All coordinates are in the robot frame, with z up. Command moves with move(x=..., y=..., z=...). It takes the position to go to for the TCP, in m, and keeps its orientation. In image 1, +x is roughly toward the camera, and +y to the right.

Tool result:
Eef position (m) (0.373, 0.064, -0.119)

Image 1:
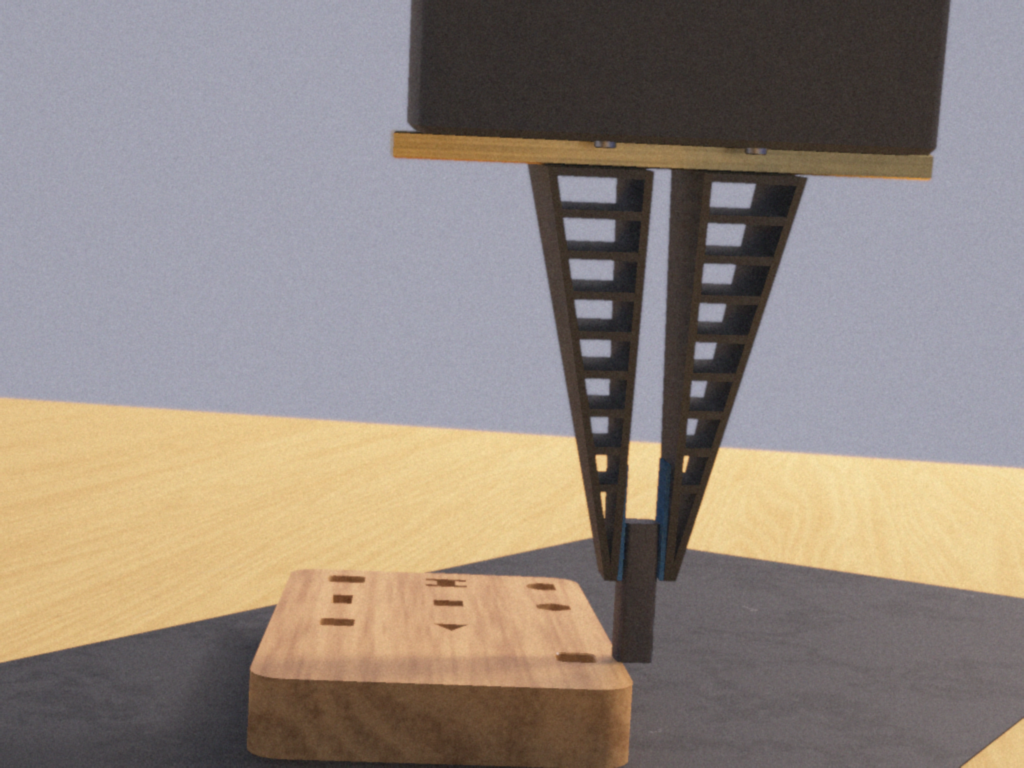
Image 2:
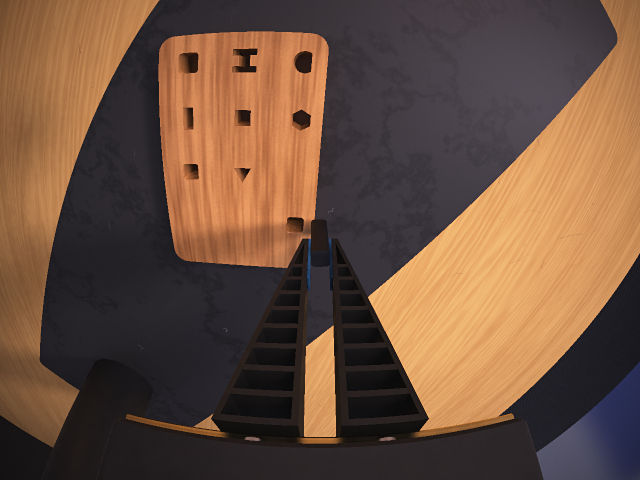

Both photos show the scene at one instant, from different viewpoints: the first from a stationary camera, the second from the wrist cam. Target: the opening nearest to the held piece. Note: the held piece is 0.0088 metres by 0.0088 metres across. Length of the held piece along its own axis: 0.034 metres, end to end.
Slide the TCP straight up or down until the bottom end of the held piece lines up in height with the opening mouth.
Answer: move(x=0.373, y=0.064, z=-0.119)
